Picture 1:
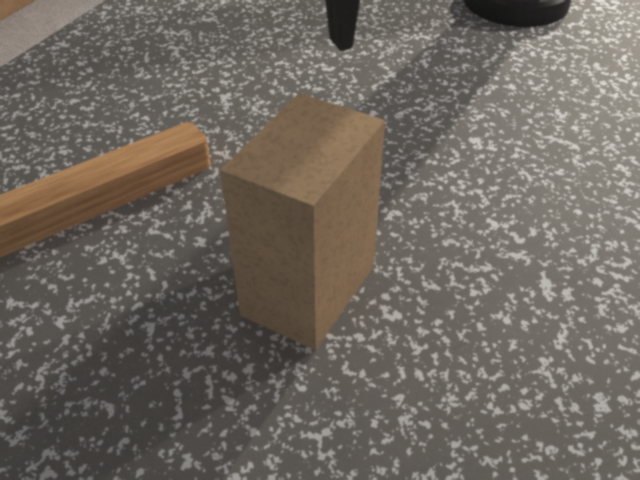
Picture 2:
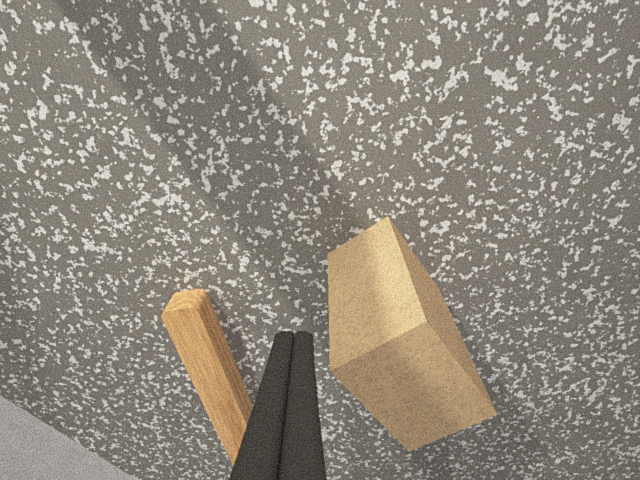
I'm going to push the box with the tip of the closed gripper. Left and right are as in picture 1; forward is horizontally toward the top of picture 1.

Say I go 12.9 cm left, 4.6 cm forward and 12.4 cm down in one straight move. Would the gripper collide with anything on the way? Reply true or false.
true
